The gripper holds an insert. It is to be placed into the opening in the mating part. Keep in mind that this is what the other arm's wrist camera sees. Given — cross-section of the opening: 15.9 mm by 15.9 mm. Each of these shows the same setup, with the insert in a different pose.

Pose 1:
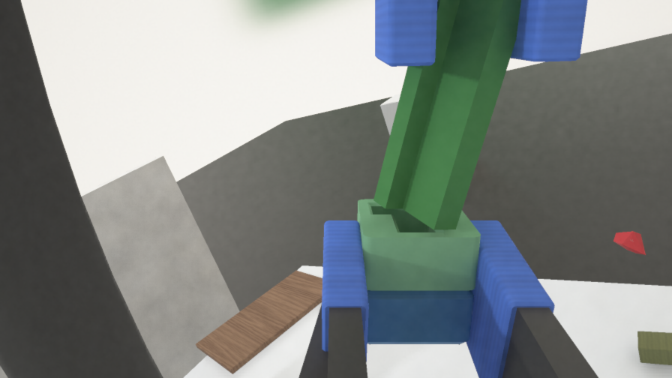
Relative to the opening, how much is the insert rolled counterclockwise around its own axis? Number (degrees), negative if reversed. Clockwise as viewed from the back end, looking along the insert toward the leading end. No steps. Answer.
+28
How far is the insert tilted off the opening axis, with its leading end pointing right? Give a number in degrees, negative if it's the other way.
-12
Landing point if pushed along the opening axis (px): (421, 220)
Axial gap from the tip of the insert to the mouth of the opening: 1.4 mm

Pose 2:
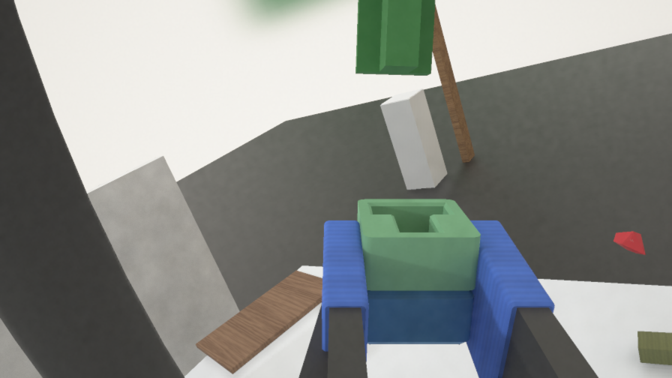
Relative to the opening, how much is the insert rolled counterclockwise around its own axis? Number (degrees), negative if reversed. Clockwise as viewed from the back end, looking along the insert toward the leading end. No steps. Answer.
0
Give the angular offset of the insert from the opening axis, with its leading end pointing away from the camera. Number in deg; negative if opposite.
-10
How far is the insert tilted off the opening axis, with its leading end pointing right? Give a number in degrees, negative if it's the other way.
0
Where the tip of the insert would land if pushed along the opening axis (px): (389, 218)
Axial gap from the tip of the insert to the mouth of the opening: 28.6 mm

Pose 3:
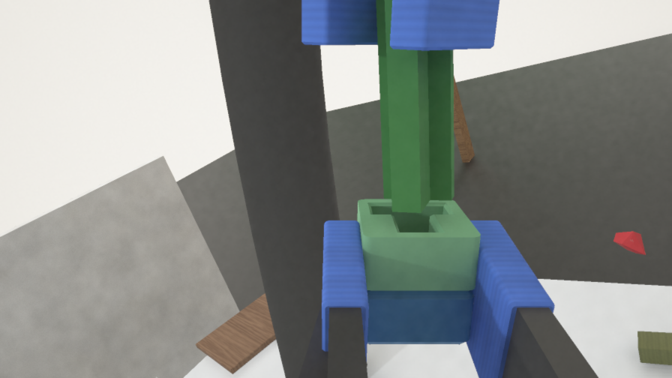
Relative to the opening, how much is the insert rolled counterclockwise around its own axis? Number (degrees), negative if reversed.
-21
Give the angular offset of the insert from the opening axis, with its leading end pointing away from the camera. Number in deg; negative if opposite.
-4
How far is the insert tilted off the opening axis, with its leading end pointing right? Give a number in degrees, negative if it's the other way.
+4
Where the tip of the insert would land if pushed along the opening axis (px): (413, 216)
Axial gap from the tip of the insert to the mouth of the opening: 2.9 mm

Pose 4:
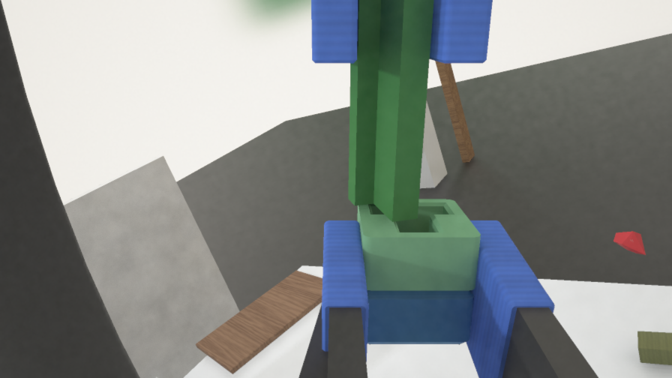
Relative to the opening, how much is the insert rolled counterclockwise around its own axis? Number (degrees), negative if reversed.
+17
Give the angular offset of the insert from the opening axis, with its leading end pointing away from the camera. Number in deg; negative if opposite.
+3
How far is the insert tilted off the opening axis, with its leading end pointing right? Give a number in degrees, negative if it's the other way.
-1
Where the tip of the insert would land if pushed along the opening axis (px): (390, 209)
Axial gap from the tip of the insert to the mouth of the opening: 0.6 mm

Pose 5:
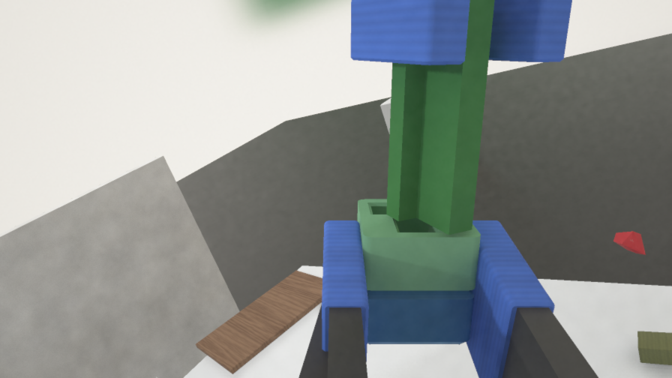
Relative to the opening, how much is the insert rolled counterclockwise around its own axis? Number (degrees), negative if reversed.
+27
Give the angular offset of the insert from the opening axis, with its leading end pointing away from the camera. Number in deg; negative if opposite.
0
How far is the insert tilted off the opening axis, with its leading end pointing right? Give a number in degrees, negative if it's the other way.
0
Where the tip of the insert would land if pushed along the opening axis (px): (436, 222)
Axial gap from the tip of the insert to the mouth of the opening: 0.5 mm

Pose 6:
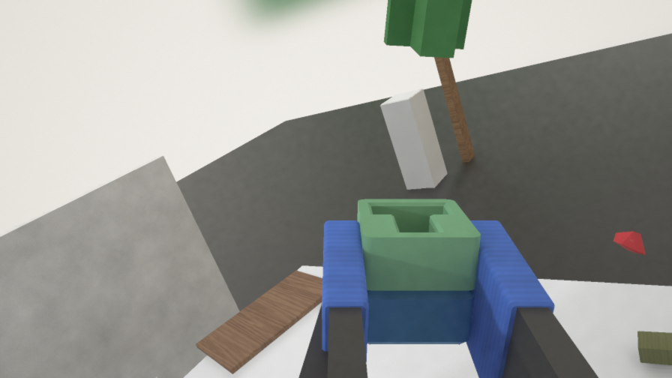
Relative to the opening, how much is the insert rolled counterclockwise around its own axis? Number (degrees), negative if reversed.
+1
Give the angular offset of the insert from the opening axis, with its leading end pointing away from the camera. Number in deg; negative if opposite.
+8
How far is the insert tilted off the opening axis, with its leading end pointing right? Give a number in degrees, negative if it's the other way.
-5
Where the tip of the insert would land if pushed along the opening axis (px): (417, 223)
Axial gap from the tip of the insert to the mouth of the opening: 32.2 mm

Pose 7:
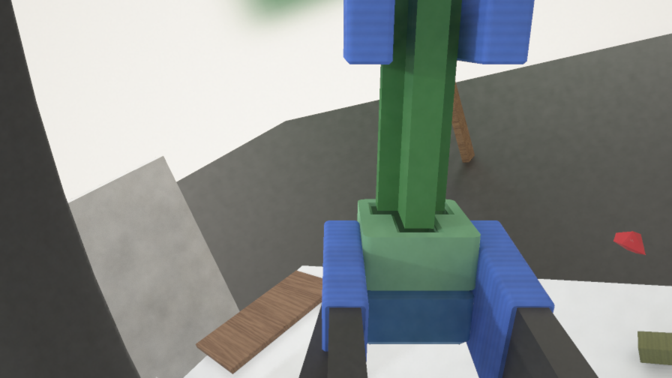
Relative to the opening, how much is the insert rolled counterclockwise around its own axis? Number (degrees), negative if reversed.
0
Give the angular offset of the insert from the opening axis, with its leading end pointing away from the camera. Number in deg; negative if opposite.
0
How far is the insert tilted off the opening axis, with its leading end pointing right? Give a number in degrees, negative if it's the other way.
0
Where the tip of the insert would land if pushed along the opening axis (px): (413, 216)
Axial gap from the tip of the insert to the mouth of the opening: 0.2 mm

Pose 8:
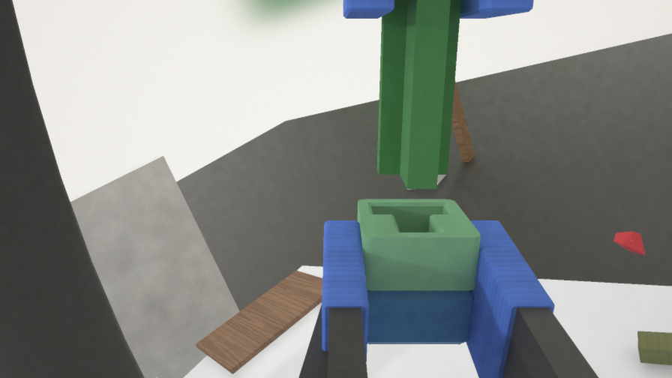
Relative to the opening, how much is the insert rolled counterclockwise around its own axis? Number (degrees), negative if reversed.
0
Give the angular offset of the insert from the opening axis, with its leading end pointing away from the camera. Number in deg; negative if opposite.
0
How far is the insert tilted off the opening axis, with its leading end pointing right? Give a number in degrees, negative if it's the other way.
0
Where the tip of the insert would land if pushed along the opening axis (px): (413, 216)
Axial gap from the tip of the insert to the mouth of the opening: 8.0 mm
